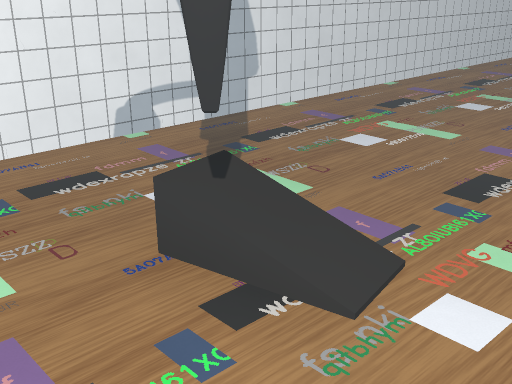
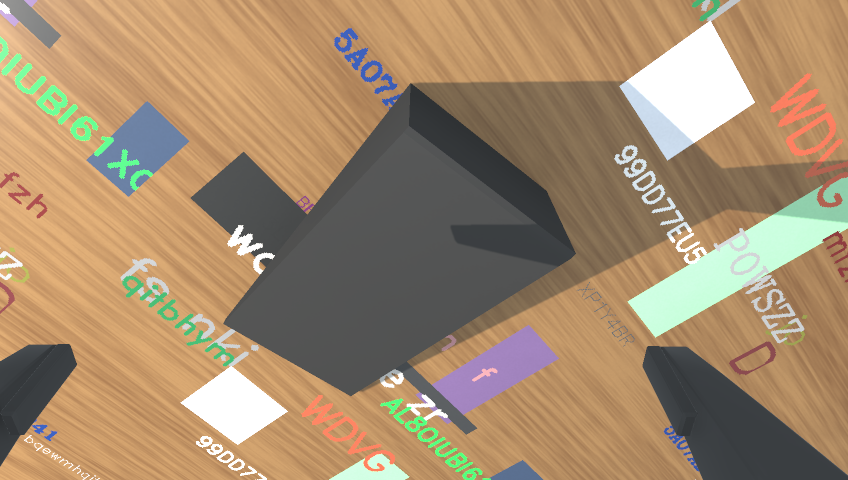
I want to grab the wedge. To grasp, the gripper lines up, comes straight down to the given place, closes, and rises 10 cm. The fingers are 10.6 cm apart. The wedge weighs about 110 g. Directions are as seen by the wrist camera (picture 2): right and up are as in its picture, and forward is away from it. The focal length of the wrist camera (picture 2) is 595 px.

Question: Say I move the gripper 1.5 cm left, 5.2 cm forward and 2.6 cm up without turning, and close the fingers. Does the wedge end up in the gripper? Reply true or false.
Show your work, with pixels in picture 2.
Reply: Open fingertips: (133, 220) and (520, 223)
Their height above the table: 2.6 cm
Way in: a finger hits the wedge at (546, 240).
Answer: false

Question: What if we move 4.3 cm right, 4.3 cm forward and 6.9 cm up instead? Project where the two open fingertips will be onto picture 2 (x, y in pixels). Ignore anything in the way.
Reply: (340, 51) and (749, 55)
